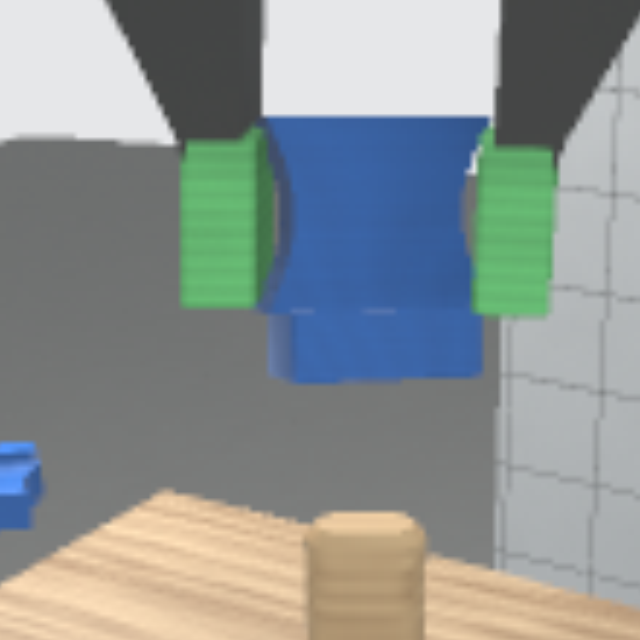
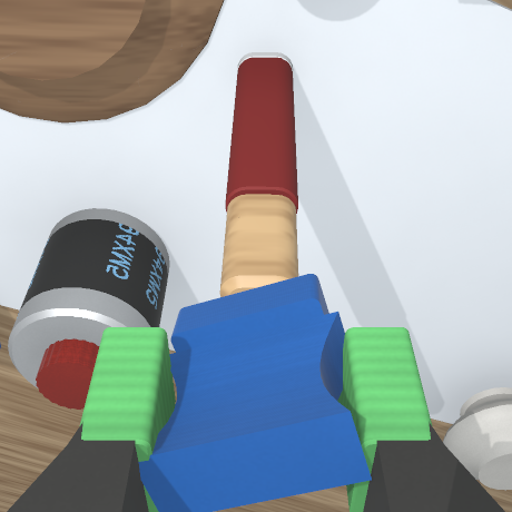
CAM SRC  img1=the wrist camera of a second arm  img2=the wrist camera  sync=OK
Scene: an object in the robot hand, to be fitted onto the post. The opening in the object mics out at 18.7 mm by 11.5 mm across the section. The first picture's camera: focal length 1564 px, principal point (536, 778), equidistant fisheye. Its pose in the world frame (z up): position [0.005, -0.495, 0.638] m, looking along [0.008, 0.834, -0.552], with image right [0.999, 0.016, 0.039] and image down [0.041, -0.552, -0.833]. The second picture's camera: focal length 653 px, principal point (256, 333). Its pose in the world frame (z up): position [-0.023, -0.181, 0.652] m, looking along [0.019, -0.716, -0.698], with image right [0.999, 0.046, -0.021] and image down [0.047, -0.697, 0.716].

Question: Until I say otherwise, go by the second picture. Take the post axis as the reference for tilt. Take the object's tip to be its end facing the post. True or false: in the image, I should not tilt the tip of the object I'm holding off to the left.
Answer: False
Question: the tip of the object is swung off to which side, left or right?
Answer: right
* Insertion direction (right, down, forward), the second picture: [0.02, -0.72, 0.70]
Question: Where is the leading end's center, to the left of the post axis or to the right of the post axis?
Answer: Right
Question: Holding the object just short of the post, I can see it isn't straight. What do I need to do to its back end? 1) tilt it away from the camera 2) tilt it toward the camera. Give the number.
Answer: 1
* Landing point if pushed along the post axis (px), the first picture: (373, 498)
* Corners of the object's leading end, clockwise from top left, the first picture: (266, 375), (442, 367), (485, 376), (294, 385)
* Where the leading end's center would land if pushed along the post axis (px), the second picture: (263, 269)
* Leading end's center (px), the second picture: (261, 335)
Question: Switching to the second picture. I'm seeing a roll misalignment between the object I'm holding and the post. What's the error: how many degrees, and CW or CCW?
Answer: 19° CCW
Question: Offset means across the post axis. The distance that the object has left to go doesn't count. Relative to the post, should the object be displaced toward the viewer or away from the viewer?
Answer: Away from the viewer
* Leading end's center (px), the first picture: (372, 375)
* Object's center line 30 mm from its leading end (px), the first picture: (370, 175)
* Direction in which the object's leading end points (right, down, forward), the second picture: [0.05, -0.52, 0.85]
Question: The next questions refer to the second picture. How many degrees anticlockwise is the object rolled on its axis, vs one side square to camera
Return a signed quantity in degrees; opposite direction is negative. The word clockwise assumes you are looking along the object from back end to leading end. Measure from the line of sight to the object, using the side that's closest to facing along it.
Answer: 22
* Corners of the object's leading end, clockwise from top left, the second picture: (176, 308), (316, 270), (344, 360), (213, 392)
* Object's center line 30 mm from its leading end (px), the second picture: (253, 433)
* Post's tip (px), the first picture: (364, 522)
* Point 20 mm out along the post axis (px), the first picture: (363, 396)
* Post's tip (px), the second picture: (259, 299)
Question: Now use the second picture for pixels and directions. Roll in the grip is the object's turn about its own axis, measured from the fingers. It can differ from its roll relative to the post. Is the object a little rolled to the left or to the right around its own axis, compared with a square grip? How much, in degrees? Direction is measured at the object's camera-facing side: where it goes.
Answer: Left, 18°
